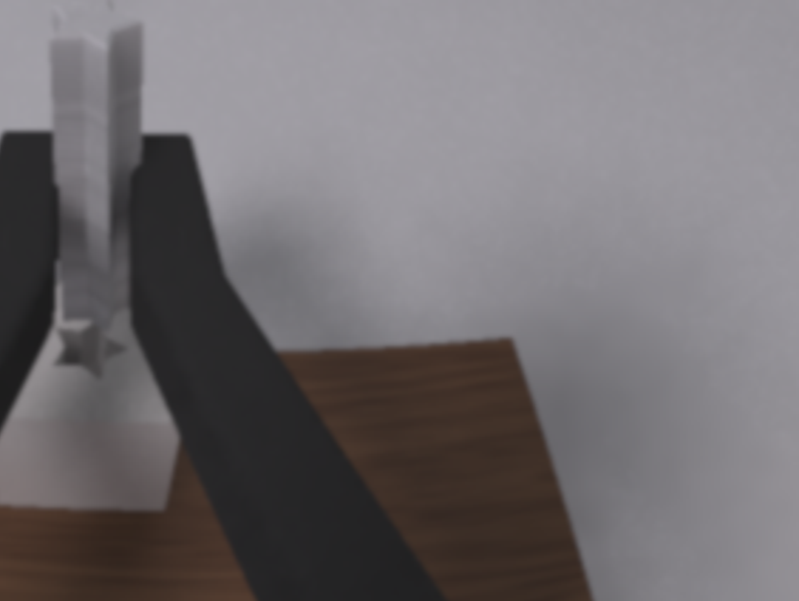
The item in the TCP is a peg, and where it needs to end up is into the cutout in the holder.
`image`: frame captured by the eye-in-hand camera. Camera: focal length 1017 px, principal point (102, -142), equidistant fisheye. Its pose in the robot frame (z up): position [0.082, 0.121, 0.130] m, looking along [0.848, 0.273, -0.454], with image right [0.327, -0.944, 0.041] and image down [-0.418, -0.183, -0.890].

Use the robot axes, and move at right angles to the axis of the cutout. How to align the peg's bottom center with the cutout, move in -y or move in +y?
+y

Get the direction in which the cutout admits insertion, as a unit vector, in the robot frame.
[0.00, 0.00, -1.00]

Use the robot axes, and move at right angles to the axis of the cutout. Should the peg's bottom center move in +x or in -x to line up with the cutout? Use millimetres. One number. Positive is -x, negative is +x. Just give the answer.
0.2

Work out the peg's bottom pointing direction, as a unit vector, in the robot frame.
[-0.02, -0.06, -1.00]

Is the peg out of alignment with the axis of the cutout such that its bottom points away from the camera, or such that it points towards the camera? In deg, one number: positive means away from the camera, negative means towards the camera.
-2

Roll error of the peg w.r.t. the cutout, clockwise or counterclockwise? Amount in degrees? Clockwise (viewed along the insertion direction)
0°

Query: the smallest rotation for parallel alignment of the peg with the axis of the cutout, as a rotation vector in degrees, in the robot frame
[3, -1, 0]
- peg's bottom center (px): (96, 305)
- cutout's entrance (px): (87, 347)
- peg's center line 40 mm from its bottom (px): (92, 23)
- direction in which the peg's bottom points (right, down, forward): [0.01, 0.91, 0.42]
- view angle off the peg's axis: 40°
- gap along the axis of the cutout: 8.8 mm
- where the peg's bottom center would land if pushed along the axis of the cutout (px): (93, 348)
